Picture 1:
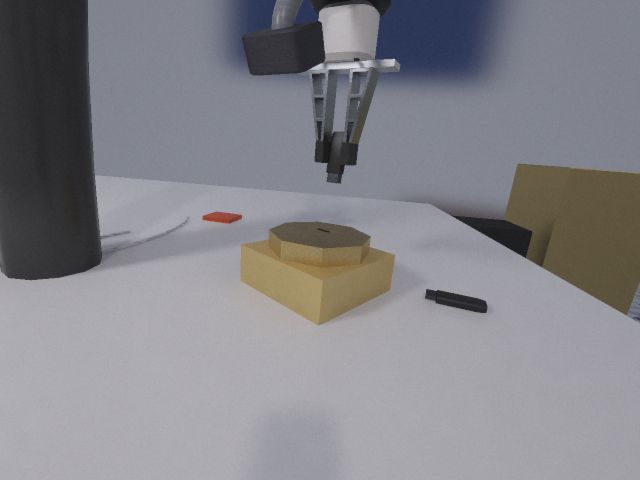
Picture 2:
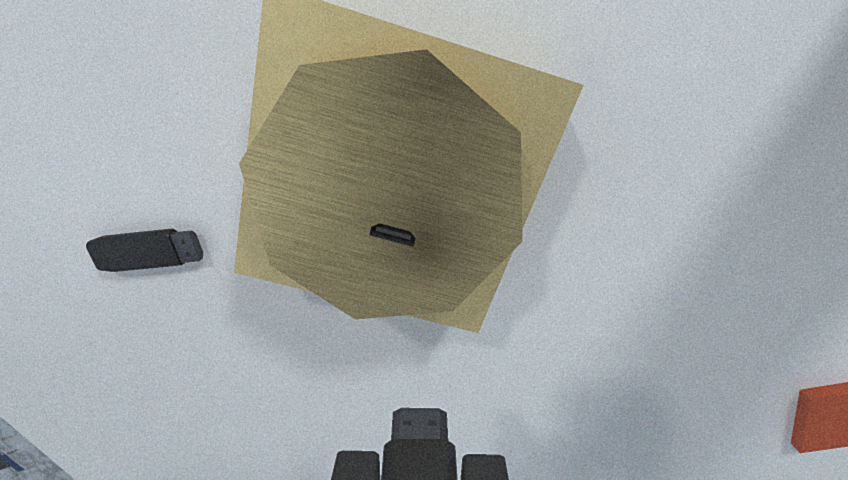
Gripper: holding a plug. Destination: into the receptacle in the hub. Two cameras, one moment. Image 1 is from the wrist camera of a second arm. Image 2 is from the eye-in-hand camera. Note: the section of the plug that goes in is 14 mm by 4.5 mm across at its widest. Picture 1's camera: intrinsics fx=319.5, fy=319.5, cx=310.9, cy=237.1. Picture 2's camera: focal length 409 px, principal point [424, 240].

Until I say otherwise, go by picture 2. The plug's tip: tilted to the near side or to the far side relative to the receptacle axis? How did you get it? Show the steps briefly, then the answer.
If it were straight, the plug would be seen about 48° from end-on
It's seen about 58° from end-on
Its tail end leans 58 - 48 = 10° to the far side, so its tip points to the near side
So: near side
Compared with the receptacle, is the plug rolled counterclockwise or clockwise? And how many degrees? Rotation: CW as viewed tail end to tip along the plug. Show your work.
Across its tip, its midline runs from [392, 411] to [446, 412]
Matched to the receptacle, that would run from [393, 408] to [445, 416]
So it's rolled about 15° counterclockwise
So: counterclockwise, 15°
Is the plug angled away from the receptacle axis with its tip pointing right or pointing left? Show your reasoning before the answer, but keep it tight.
Tip at [419, 412]
10 mm back along its center line: [419, 450]
If it were straight, that would be at [418, 446]
The difference has a component of 1.4 px right
At about 4.19 px/mm, that's 1.4 / 4.19 = 0.3 mm
Its tail end leans asin(0.3 / 10) = 2° that way, so its tip points left
So: left
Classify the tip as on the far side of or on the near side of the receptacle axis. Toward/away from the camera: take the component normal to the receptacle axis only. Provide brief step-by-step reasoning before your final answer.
Picture 2: tip at [419, 412], receptacle at [393, 234]
Picture 1: tip at [333, 182], receptacle at [323, 230]
Let g be the gap along the axis, d the offset away from picture 2's camera, and s the offset to the right in picture 2
s ≈ 12.5 mm
In picture 2 it looks 43.8 mm out along the axis: 0.41 g + 0.9 d - 0.11 s = 43.8
In picture 1 it looks 46.6 mm out along the axis: 0.97 g + 0.21 d + 0.12 s = 46.6
Solving: g = 39.5 mm, d = 32.2 mm
So: far side
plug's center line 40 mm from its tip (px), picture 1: [339, 140]
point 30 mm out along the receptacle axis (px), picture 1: [326, 197]
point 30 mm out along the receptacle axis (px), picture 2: [383, 283]
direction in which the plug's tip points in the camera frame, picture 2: [0.00, -0.58, 0.81]
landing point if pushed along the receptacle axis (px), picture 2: [422, 321]
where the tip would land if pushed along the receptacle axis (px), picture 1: [329, 222]
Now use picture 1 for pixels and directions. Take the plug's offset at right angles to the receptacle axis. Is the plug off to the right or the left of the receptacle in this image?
The right
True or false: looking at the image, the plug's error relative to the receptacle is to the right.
True
